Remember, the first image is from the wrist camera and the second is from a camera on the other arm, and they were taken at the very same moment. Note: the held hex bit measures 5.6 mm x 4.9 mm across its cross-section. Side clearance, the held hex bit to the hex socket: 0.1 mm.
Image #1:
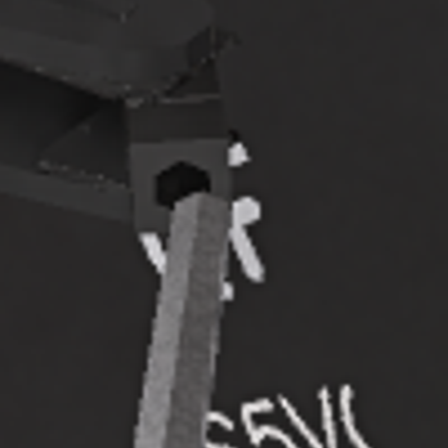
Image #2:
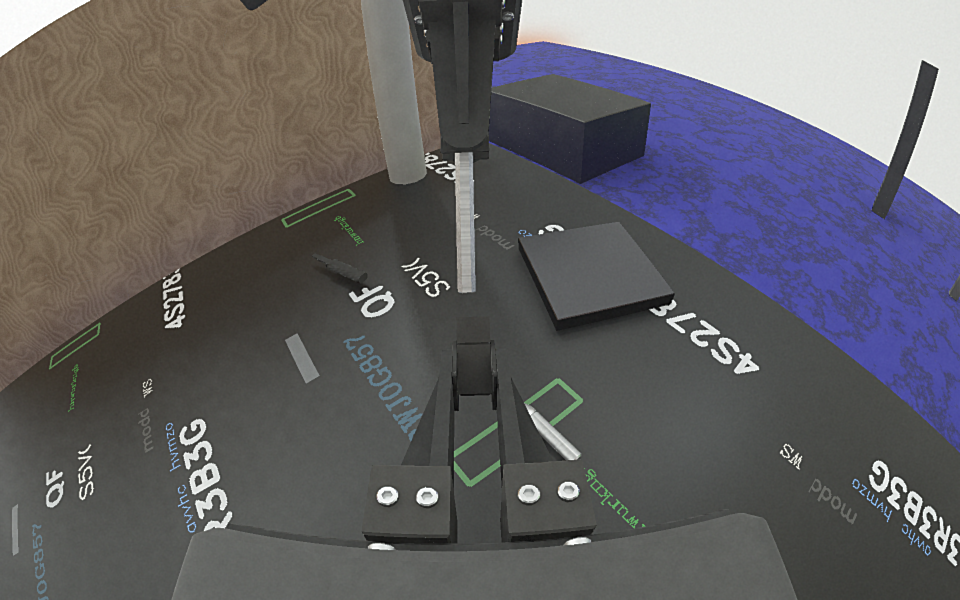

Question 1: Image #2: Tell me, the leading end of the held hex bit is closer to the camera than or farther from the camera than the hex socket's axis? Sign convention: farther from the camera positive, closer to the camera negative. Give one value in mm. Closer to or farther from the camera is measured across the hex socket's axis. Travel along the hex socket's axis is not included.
+1

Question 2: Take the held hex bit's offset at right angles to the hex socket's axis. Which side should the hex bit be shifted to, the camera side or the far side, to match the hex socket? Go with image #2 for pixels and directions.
The camera side, 1 mm.

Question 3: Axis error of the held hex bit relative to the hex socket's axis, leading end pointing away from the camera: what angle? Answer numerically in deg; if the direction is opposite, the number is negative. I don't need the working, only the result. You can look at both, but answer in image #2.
+9
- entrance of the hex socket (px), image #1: [182, 187]
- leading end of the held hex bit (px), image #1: [203, 214]
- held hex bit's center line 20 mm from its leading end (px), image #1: [184, 346]
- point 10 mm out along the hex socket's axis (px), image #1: [190, 244]
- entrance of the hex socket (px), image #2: [472, 317]
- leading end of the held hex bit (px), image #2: [466, 292]
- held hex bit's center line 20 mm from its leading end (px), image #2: [465, 229]
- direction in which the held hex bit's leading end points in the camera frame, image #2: [0.02, 0.99, 0.10]
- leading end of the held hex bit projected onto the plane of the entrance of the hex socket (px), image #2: [467, 317]
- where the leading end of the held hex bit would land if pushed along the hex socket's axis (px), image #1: [196, 171]
